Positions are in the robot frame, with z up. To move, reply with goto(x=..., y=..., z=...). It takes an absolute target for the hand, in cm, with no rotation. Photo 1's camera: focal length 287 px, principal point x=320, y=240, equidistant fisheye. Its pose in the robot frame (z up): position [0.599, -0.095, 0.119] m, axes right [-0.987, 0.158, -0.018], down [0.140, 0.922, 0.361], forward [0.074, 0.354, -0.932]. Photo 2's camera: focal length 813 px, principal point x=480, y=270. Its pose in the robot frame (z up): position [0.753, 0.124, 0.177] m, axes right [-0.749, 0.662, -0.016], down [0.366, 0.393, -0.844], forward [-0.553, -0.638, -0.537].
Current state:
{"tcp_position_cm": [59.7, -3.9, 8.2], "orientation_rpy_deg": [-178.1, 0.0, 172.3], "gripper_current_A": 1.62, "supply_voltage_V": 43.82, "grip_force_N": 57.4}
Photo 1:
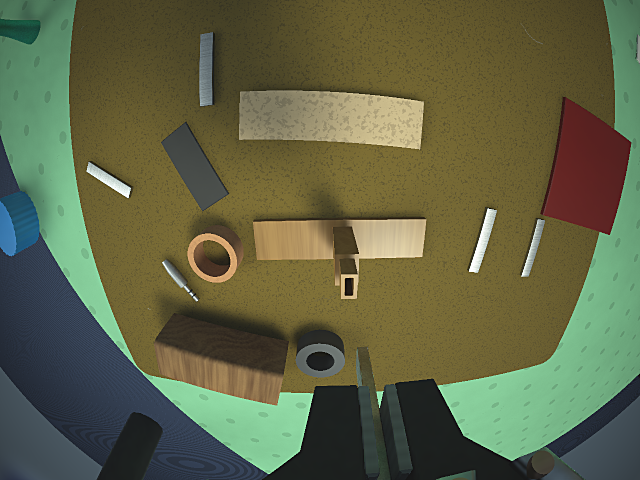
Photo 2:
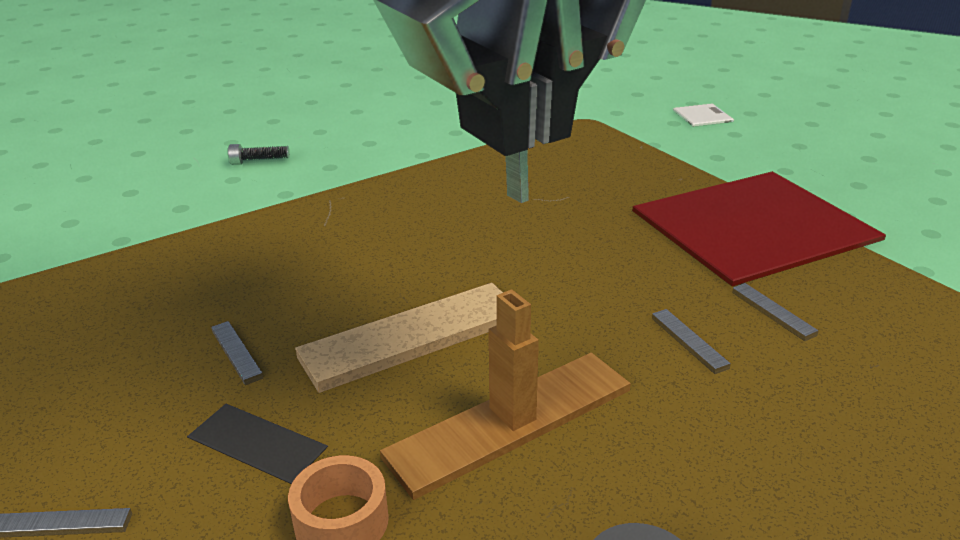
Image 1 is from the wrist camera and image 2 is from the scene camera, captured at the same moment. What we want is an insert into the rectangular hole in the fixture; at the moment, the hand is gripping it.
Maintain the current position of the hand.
goto(x=59.7, y=-3.9, z=8.2)
